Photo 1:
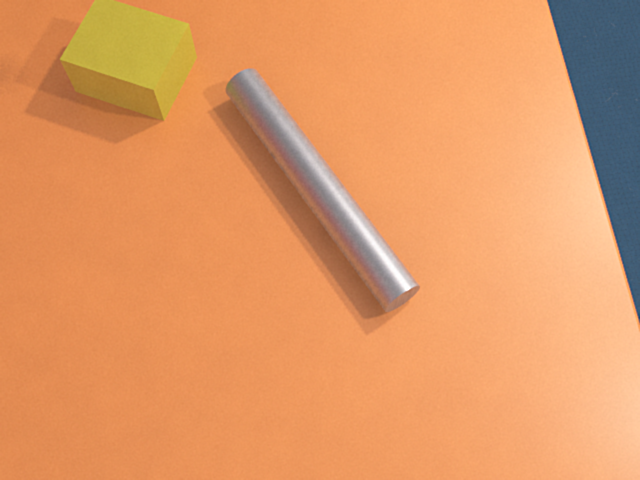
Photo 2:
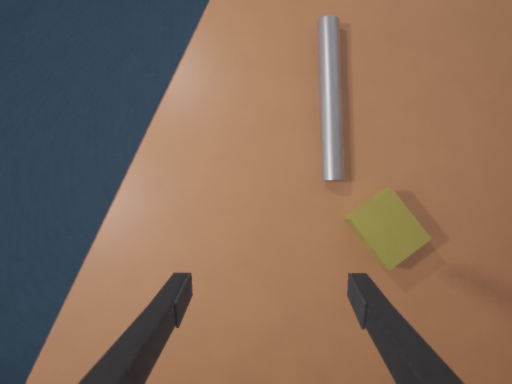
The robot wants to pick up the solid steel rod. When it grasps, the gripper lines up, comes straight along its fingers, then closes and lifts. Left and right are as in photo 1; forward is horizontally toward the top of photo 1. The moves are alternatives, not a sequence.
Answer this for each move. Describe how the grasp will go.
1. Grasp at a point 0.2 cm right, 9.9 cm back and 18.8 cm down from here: It slips out of the fingers as they lift.
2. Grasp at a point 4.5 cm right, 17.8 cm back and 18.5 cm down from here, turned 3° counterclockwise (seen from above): It slips out of the fingers as they lift.
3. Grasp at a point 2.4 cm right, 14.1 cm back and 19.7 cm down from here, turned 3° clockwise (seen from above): It's held firmly, and lifts cleanly.
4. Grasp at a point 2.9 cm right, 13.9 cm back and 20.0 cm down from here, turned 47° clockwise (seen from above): A finger hits the solid steel rod on the way in.
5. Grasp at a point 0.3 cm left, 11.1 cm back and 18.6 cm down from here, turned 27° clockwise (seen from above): It slips out of the fingers as they lift.
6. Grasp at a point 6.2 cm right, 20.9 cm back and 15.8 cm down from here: The fingers miss it, and close on air.
